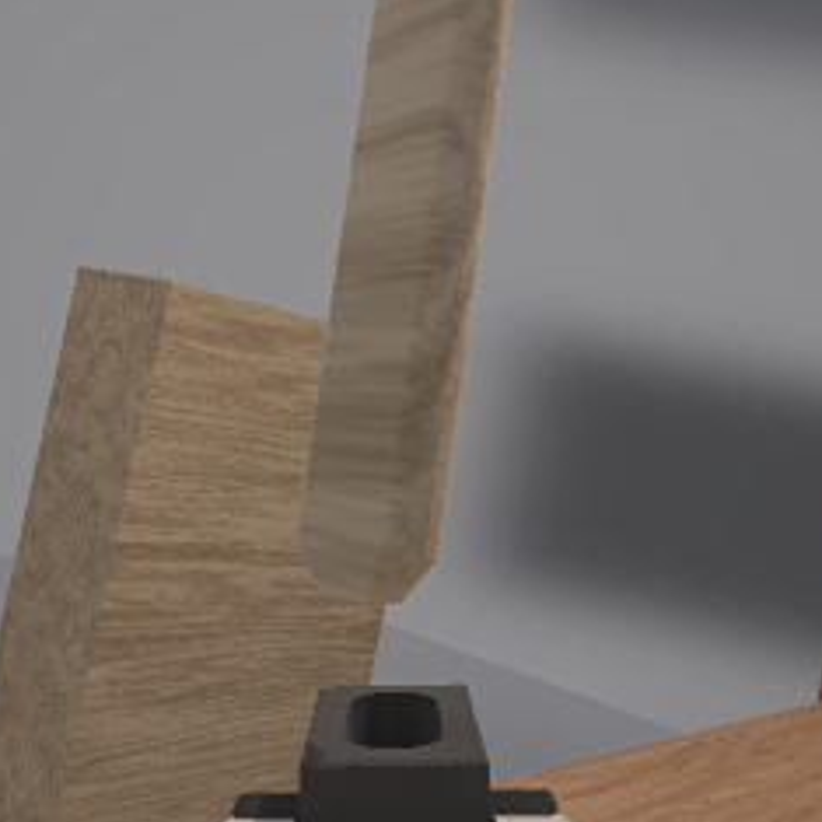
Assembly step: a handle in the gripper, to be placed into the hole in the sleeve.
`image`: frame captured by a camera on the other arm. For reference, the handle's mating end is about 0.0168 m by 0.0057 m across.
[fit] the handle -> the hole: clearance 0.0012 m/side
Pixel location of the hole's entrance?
[393, 717]

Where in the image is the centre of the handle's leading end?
[357, 594]

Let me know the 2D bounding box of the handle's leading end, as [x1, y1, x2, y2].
[316, 585, 400, 603]

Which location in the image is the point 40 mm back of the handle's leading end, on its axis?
[420, 139]

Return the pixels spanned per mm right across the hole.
11.6

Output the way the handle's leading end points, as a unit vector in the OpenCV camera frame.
[-0.14, 0.98, -0.12]

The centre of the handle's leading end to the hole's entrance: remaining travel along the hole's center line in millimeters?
11 mm

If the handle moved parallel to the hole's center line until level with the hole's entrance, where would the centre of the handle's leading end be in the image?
[359, 726]

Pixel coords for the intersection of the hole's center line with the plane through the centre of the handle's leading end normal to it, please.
[392, 589]

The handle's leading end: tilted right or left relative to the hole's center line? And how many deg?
left, 9 degrees

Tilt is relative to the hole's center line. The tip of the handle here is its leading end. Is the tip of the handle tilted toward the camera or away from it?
toward

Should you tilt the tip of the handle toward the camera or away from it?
away

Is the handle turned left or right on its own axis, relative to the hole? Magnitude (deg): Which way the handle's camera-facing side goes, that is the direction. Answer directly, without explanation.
right, 37 degrees

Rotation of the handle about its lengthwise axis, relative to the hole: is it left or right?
right

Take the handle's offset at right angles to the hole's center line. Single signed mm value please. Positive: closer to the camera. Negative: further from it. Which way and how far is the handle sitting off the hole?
3

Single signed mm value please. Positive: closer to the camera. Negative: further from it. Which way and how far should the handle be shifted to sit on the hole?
-3
